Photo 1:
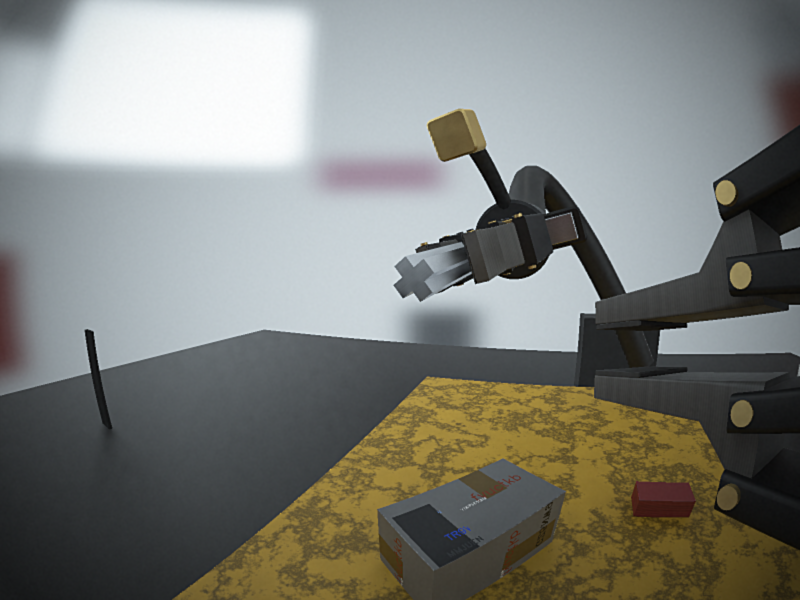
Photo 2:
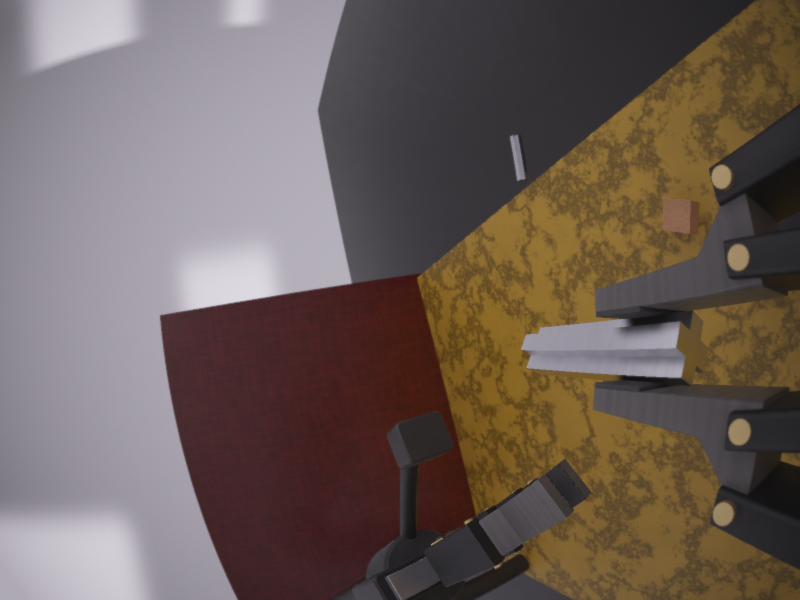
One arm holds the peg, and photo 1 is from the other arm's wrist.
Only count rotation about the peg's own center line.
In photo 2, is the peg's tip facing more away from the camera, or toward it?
Away
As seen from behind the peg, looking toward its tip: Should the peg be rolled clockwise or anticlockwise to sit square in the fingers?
Anticlockwise
